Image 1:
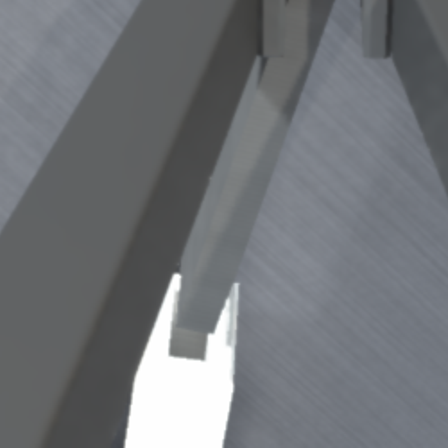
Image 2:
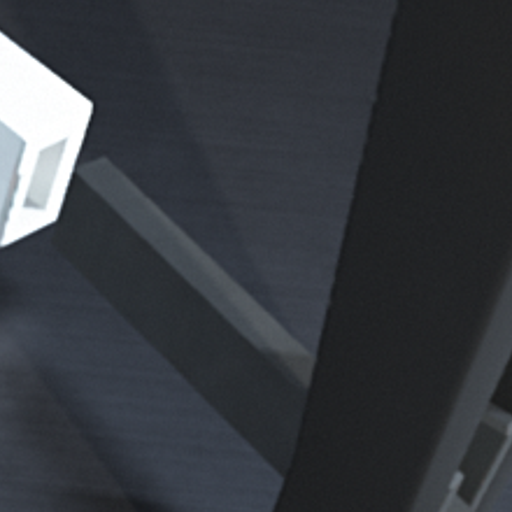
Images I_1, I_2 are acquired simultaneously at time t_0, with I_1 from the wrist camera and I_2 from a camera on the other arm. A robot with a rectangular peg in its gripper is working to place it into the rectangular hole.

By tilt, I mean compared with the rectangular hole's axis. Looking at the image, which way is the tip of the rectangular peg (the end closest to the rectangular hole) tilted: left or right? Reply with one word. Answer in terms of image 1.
left
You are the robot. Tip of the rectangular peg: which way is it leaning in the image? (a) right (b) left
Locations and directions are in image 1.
b
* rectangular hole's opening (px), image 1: [192, 324]
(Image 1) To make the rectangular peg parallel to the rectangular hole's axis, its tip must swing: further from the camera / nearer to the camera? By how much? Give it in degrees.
0 degrees
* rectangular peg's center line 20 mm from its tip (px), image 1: [255, 130]
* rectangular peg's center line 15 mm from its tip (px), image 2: [183, 305]
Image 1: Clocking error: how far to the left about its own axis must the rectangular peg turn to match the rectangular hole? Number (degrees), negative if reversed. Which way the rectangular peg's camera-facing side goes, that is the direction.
1
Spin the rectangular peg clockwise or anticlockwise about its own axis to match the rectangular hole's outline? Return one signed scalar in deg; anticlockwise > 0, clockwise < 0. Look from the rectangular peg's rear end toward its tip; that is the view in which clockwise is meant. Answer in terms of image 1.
-1
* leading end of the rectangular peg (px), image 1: [197, 297]
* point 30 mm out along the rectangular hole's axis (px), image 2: [289, 381]
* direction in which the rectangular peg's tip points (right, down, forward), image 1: [-0.27, 0.82, 0.51]
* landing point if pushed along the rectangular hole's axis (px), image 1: [191, 331]
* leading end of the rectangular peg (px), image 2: [77, 200]
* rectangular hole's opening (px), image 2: [42, 181]
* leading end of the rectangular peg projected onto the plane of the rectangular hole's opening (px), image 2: [44, 173]
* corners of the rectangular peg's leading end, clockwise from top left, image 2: [72, 168], [105, 156], [82, 231], [50, 243]
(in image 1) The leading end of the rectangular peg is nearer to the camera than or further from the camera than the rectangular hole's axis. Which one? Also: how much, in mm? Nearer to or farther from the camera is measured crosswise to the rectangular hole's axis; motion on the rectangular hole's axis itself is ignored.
0.9 mm nearer
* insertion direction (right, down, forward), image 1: [-0.15, 0.85, 0.51]
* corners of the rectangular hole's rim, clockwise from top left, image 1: [174, 287], [216, 292], [210, 362], [167, 357]
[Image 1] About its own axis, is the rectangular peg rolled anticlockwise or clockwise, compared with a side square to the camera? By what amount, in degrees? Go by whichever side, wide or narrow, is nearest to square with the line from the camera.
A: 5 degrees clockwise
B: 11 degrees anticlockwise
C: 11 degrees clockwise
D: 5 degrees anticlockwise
B
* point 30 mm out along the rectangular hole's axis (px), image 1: [236, 64]
